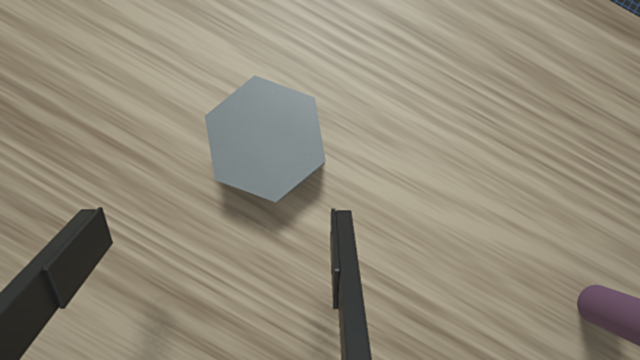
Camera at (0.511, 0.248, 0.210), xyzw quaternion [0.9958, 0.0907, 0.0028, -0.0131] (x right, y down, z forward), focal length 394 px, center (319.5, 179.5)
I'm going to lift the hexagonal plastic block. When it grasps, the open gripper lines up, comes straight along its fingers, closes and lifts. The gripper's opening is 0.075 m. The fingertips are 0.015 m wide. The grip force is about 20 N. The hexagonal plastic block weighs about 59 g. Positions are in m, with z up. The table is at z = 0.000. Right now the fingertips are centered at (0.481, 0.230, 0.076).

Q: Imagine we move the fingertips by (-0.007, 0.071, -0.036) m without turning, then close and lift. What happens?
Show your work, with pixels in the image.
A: Open fingertips: (167, 54) and (340, 55)
Their height above the table: 0.040 m
Way in: clear.
Between the pads: nothing. They close 0.017 m to the side of it.
Answer: The fingers miss it, and close on air.
